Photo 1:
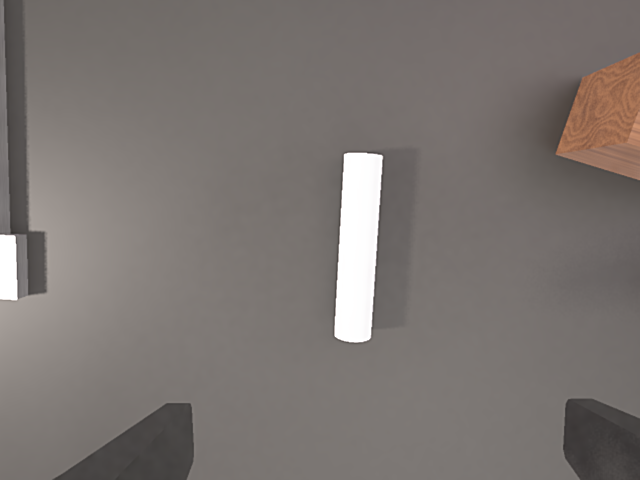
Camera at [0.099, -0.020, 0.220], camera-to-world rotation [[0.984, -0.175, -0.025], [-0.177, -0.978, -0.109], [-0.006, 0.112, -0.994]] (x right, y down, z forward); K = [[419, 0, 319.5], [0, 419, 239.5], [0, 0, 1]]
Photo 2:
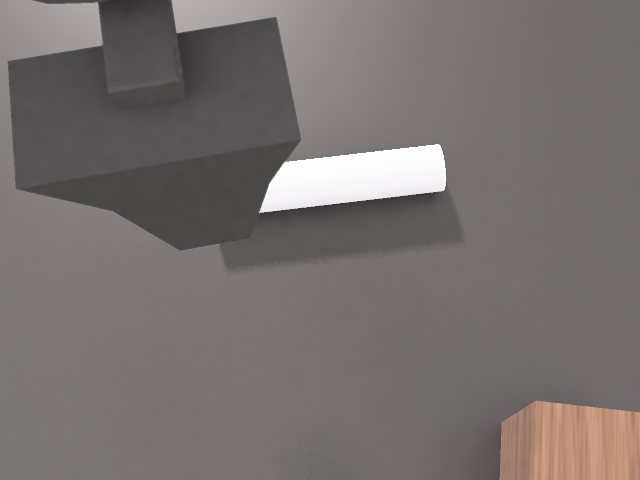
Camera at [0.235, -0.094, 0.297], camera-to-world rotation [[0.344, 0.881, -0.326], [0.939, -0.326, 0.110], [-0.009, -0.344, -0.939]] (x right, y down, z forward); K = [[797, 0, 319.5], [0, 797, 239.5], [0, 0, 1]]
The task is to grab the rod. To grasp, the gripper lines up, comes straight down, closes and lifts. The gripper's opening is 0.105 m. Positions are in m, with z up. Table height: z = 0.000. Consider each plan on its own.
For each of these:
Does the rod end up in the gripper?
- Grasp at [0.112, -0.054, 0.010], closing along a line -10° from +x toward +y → Yes
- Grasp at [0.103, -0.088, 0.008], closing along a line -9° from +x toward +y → Yes
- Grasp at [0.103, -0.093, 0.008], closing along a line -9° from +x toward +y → Yes
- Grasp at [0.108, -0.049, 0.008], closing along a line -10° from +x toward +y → Yes
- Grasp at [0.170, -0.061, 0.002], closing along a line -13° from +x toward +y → No
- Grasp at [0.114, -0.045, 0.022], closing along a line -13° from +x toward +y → No
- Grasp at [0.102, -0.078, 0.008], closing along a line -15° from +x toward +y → Yes
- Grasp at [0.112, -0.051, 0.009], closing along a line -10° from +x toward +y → Yes
